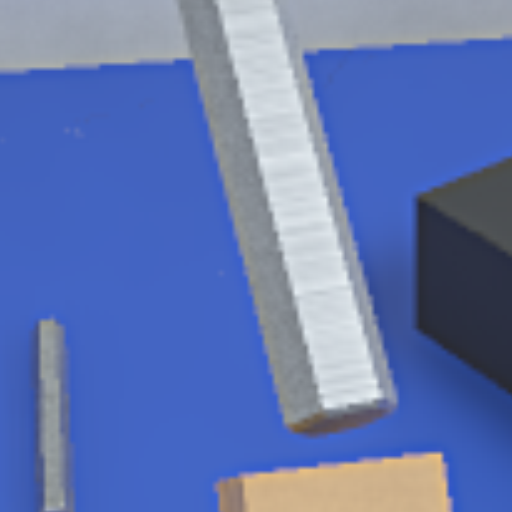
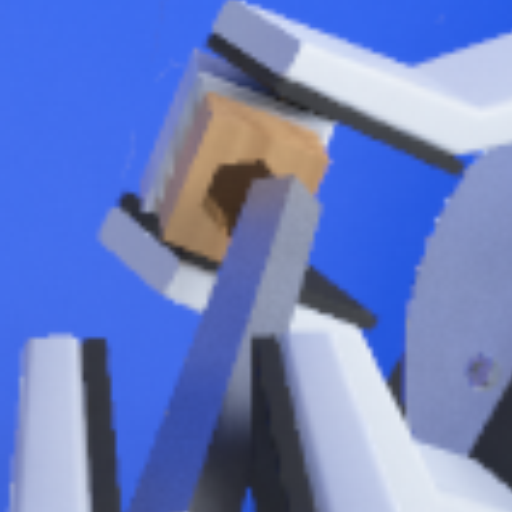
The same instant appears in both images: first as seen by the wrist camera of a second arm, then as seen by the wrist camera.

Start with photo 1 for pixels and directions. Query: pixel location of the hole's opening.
(325, 467)
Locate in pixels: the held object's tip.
(344, 422)
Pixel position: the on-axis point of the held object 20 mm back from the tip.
(276, 165)
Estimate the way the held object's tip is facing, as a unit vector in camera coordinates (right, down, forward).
[0.22, 0.91, -0.35]
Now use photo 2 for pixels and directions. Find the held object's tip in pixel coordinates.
(281, 209)
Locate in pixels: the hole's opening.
(245, 200)
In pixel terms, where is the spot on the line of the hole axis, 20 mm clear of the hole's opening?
(260, 262)
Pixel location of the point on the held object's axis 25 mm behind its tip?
(253, 295)
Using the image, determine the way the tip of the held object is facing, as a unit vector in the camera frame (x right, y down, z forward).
[0.25, -0.16, 0.96]
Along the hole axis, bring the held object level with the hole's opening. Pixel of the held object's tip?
(278, 201)
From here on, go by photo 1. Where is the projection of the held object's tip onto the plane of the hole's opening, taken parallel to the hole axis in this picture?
(349, 463)
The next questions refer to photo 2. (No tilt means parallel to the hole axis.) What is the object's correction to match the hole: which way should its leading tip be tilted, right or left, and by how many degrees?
Left, 11 degrees
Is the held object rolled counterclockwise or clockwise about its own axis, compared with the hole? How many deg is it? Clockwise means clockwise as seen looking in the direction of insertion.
2 deg counterclockwise
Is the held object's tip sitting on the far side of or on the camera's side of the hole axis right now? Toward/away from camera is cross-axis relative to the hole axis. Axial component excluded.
Far side
